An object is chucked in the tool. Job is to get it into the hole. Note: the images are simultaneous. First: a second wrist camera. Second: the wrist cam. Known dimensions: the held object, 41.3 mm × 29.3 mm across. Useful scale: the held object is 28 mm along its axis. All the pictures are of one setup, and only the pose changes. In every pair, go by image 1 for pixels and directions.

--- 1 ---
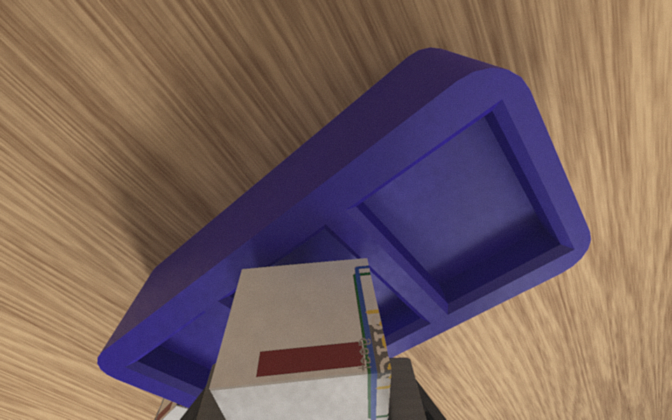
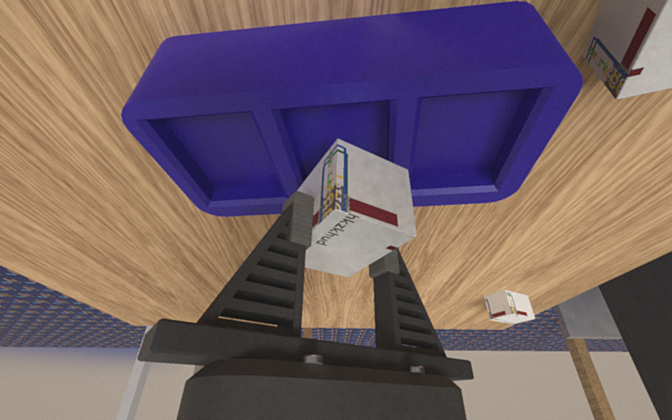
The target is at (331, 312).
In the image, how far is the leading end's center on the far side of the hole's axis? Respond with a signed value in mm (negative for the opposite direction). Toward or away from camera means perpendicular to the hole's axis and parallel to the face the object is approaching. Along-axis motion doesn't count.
-5.6
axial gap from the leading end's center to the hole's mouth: 6.5 mm

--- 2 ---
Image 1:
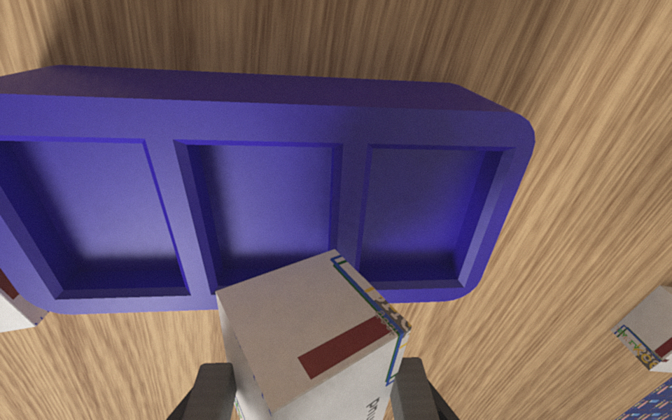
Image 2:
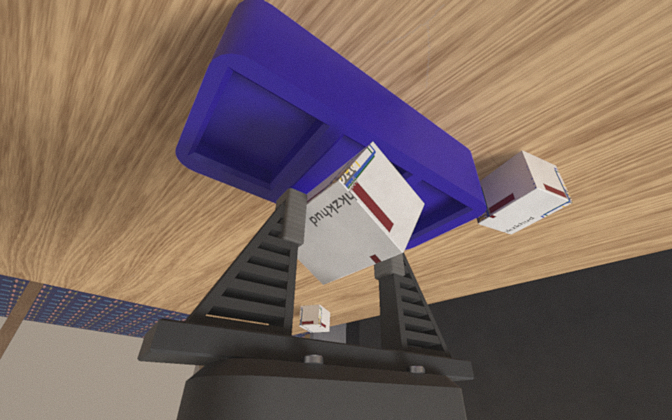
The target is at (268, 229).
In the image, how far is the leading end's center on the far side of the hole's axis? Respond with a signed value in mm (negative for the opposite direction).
16.8
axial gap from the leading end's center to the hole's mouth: 19.5 mm

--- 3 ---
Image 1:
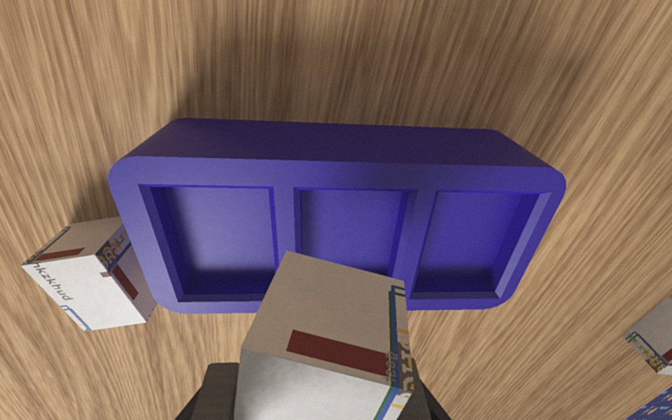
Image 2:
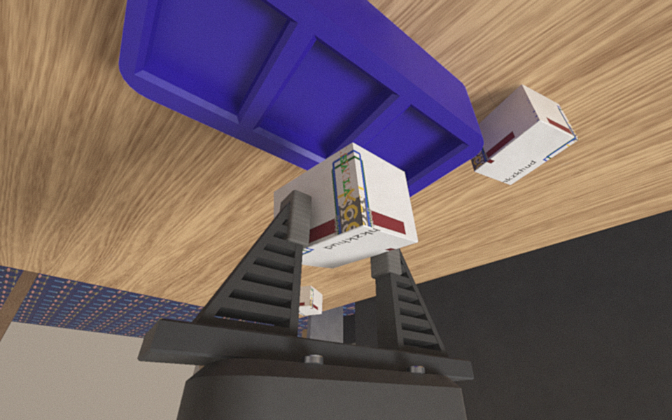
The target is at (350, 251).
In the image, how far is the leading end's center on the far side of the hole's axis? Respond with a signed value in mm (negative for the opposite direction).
-1.7
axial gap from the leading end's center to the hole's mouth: 31.1 mm
